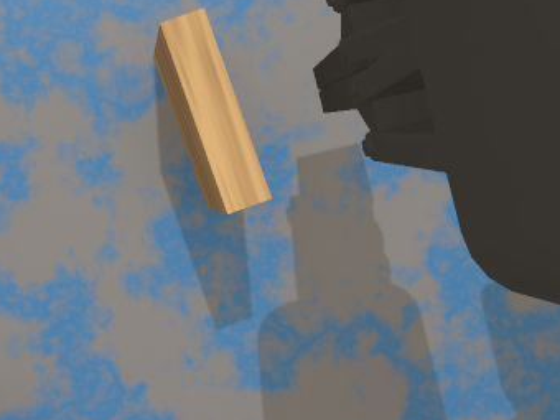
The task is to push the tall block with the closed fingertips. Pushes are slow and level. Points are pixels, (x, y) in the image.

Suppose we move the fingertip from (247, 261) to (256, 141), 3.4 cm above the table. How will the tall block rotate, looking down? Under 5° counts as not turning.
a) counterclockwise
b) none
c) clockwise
a
